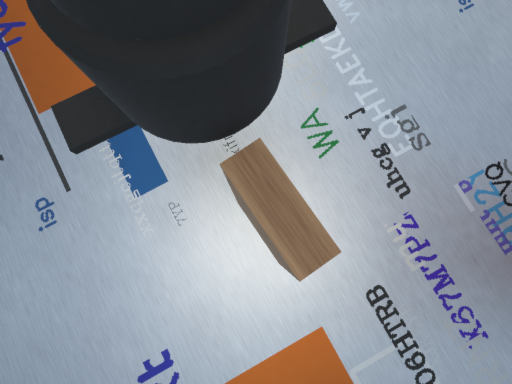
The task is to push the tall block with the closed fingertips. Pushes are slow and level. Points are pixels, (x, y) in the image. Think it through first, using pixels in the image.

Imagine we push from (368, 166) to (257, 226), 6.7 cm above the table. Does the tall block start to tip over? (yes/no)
Center of mass: (272, 219)
The push is 6.7 cm up, and the edge of the base is 0.9 cm past the center of mass.
Tipping takes table friction over about 0.1, and most tables have more.
Answer: yes
